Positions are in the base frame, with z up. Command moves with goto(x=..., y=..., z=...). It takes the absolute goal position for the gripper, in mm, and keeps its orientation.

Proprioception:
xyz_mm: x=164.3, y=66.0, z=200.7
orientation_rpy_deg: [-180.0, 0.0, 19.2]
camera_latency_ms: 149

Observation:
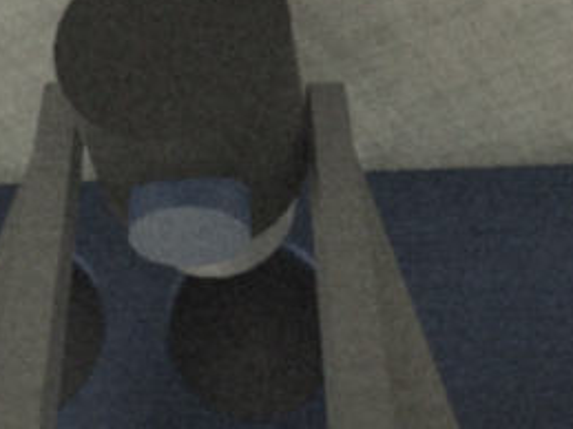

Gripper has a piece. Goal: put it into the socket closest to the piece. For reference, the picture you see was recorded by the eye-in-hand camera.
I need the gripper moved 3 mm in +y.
goto(x=164.3, y=69.0, z=200.7)
